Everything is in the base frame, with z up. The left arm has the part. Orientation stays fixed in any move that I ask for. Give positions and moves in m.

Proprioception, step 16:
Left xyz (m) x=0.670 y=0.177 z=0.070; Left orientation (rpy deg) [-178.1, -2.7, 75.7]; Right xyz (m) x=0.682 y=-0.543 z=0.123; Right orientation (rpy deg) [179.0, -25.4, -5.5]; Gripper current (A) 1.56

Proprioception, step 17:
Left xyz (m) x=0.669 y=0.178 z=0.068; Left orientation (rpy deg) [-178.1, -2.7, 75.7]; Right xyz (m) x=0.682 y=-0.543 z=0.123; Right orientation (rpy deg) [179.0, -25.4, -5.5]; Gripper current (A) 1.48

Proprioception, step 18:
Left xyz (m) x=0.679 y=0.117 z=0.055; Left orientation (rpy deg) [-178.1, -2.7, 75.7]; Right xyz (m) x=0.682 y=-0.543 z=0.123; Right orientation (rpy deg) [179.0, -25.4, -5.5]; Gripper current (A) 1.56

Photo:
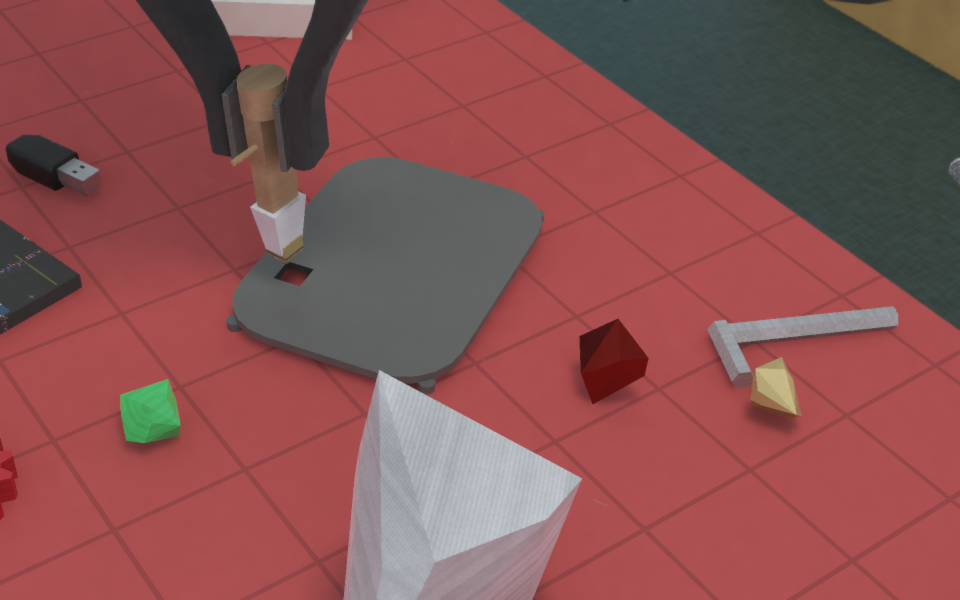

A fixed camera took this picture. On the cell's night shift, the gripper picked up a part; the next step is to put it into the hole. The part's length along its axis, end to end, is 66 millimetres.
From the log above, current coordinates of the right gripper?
x=0.682 y=-0.543 z=0.123

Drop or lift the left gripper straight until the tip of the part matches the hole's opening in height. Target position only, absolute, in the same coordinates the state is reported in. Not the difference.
x=0.679 y=0.117 z=0.046

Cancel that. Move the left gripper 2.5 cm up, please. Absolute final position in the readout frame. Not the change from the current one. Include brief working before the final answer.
Now at x=0.679 y=0.117 z=0.055
Move by x=0.000 y=0.000 z=0.025
x: 0.679 + 0.000 = 0.679
y: 0.117 + 0.000 = 0.117
z: 0.055 + 0.025 = 0.080
=> x=0.679 y=0.117 z=0.080

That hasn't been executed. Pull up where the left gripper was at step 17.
x=0.669 y=0.178 z=0.068
